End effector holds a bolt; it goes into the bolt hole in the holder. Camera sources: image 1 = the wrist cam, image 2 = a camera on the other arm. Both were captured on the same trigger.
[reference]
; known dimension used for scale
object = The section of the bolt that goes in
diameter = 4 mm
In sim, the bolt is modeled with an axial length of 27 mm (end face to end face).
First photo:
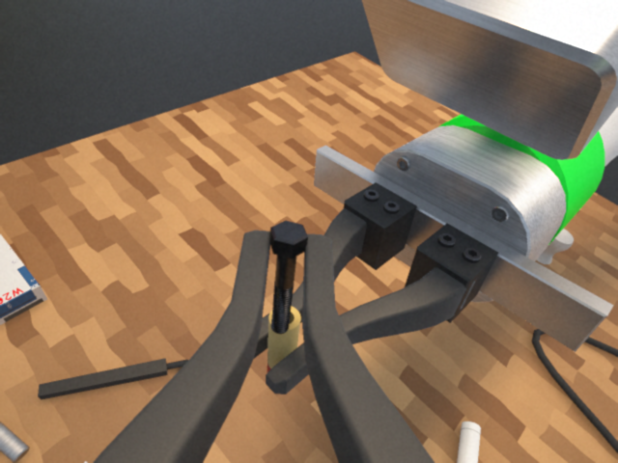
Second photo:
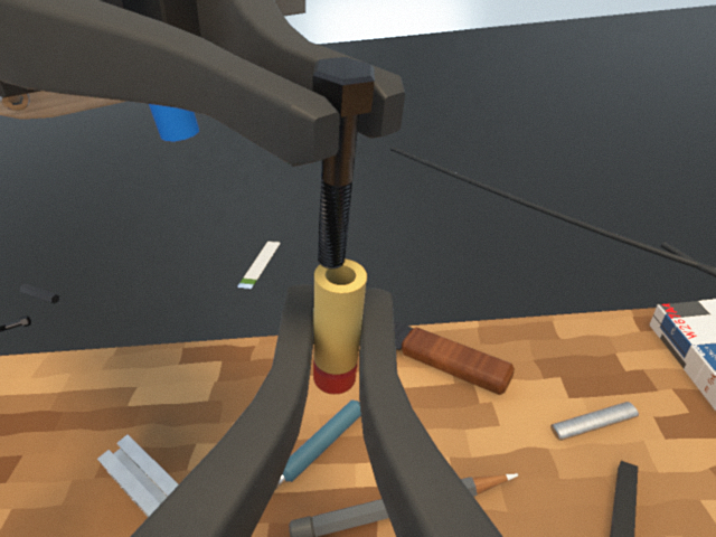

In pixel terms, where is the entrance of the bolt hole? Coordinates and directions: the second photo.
(340, 275)

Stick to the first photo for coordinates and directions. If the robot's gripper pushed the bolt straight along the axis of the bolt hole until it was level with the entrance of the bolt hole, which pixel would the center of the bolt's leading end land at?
(279, 328)

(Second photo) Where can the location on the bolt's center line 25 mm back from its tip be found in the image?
(343, 85)

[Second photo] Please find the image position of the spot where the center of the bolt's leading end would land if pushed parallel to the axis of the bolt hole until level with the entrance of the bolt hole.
(331, 261)

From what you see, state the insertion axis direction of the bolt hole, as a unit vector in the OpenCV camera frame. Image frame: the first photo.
[-0.08, 0.76, 0.64]

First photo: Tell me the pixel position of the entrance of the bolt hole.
(284, 317)

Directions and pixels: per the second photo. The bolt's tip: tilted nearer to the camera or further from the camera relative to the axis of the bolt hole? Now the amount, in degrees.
Further, 3°

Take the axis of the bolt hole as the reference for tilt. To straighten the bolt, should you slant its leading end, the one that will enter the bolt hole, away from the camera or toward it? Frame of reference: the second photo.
toward

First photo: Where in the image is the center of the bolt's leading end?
(279, 327)

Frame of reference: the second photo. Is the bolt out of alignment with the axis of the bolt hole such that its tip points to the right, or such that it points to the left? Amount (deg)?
Left, 1°

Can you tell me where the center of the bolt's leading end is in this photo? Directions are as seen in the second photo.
(331, 260)

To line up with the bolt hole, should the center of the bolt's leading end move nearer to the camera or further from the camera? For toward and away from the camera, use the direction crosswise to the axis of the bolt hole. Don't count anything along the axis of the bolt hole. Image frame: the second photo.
Nearer

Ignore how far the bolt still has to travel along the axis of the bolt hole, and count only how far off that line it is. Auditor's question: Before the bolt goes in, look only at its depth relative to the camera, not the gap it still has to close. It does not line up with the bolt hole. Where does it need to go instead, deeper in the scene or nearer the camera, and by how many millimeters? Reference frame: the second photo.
Nearer the camera, 2.8 mm

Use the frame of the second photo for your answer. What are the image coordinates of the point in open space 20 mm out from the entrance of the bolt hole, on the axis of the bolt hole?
(348, 138)
